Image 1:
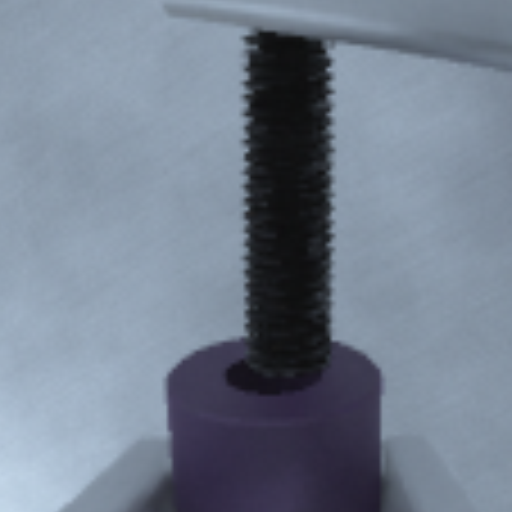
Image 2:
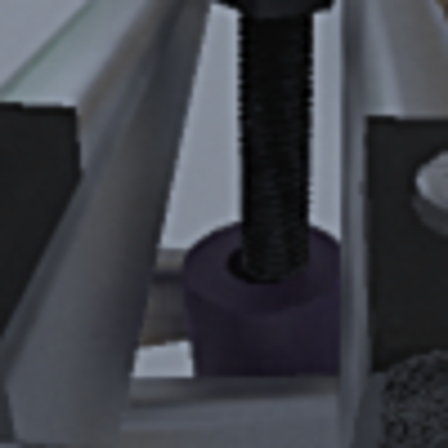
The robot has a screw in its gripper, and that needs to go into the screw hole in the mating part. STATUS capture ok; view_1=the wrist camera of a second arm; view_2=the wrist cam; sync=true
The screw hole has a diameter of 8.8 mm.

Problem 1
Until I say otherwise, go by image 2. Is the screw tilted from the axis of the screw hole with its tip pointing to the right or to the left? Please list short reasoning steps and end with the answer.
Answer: Tip at [274, 262]
30 mm back along its center line: [275, 26]
If it were straight, that would be at [258, 26]
The difference has a component of 16.8 px to the right
At about 9.82 px/mm, that's 16.8 / 9.82 = 1.7 mm
Its tail end leans asin(1.7 / 30) = 3° that way, so its tip points to the left
Answer: Left

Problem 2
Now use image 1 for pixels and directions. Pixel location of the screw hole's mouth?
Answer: [273, 373]

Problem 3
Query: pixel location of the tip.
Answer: [288, 363]

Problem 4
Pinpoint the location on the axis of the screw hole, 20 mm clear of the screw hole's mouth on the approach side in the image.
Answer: [266, 156]

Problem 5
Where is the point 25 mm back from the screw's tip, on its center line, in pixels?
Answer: [288, 86]

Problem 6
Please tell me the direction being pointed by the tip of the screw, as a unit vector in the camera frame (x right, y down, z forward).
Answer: [0.00, 0.91, 0.41]

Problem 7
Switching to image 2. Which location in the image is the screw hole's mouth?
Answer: [264, 261]

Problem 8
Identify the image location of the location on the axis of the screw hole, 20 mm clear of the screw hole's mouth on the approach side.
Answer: [253, 112]

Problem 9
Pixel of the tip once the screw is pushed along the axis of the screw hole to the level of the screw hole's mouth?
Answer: [275, 266]

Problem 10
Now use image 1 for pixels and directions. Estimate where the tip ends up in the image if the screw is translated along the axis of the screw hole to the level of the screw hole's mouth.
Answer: [288, 369]
